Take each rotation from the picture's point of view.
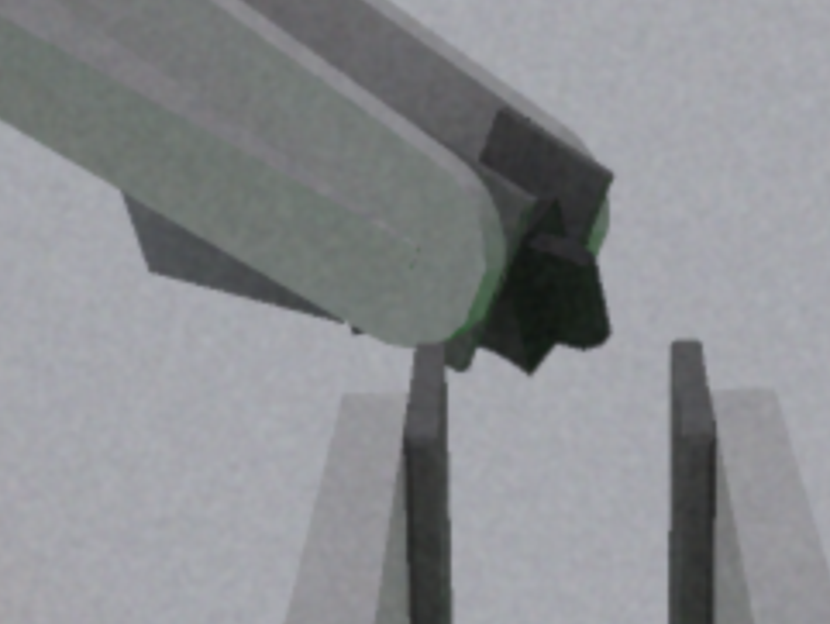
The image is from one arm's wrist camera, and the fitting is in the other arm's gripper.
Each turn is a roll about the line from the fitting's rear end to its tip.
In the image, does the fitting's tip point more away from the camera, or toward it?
toward
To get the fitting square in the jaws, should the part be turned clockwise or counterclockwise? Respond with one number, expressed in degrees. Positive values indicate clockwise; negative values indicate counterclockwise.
+27
